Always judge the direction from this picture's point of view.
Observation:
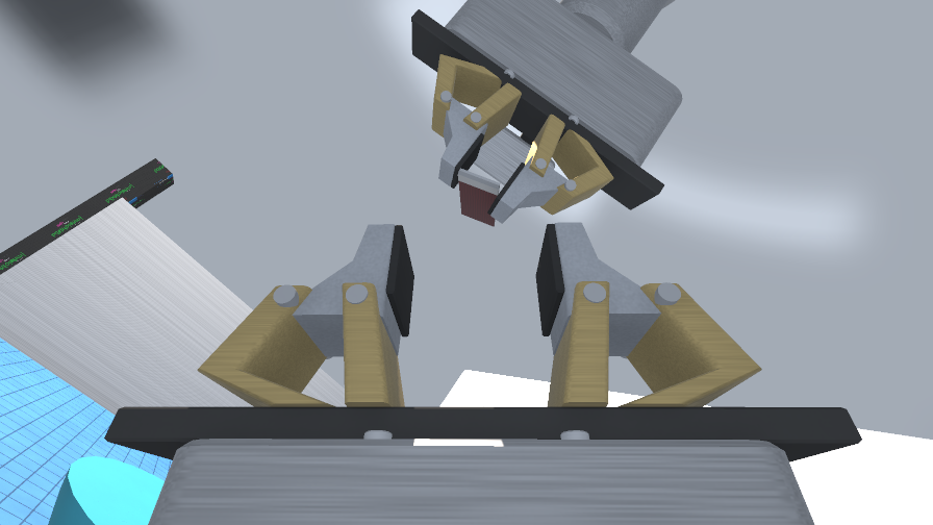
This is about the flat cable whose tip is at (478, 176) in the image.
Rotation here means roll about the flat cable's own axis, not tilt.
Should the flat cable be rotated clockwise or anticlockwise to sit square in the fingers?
clockwise
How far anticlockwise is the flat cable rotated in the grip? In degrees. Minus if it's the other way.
12
